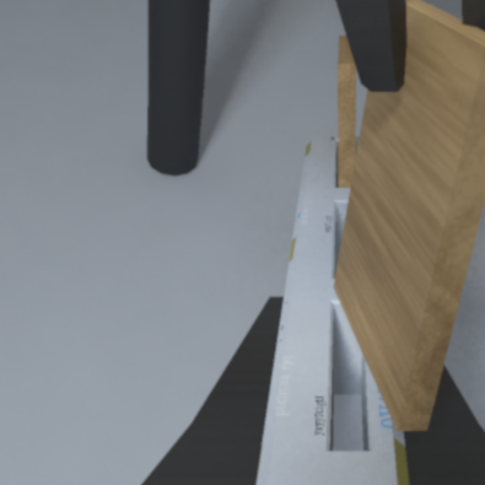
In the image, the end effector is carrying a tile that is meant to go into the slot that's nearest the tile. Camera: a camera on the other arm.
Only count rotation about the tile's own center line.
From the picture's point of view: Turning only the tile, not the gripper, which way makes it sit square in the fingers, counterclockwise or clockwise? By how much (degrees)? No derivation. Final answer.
32° clockwise
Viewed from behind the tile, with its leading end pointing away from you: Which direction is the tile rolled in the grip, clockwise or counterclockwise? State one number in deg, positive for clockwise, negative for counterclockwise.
-32
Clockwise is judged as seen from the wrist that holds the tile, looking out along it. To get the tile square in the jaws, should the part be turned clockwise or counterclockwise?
clockwise
